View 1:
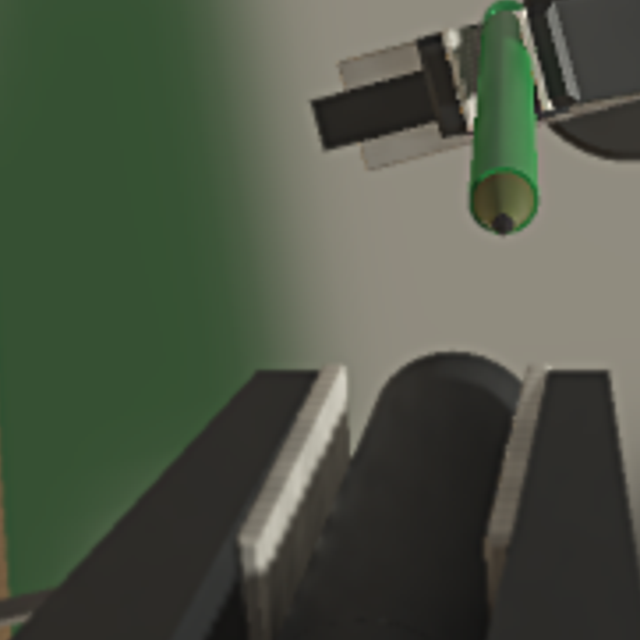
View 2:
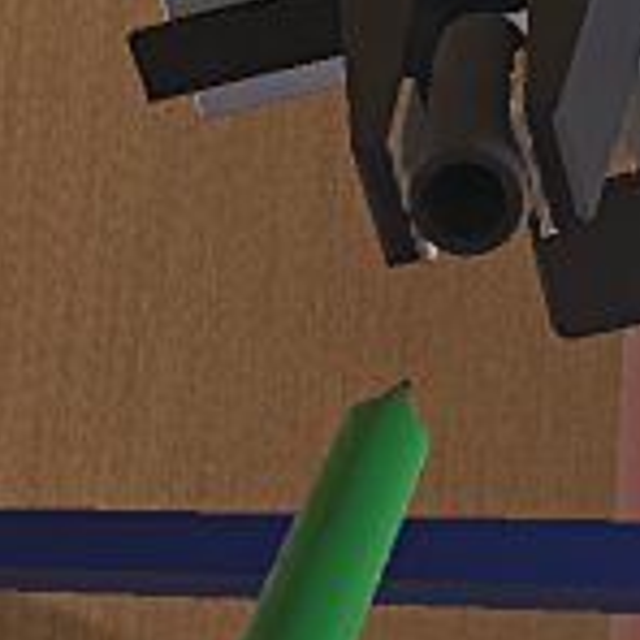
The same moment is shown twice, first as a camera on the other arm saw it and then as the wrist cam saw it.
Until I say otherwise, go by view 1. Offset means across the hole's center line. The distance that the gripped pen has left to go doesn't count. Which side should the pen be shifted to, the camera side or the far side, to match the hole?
The camera side, 3.9 mm.

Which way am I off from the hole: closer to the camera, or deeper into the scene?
Deeper into the scene.

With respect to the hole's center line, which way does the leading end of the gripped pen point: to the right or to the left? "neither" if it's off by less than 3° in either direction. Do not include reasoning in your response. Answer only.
right

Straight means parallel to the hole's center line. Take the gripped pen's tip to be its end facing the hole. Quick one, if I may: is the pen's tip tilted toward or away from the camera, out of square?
Toward

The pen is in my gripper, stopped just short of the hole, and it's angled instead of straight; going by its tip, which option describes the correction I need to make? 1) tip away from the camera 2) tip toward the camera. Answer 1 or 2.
1

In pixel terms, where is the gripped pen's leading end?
[502, 232]

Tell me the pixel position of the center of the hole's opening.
[456, 428]

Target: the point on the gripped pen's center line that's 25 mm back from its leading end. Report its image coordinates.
[504, 168]

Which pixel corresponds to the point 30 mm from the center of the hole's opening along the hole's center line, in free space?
[499, 287]

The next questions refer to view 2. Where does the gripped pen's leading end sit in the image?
[406, 383]

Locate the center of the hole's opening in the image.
[465, 203]

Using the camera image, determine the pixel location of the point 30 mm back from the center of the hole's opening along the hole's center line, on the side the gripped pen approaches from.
[452, 307]

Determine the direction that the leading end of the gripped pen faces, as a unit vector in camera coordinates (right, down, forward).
[0.18, -0.49, 0.86]

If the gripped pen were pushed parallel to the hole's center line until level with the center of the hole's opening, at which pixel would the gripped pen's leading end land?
[438, 184]

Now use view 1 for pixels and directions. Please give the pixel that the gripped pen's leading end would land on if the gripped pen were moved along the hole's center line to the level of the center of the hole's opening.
[427, 463]

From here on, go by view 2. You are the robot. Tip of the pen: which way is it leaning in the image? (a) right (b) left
a

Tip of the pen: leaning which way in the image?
Right
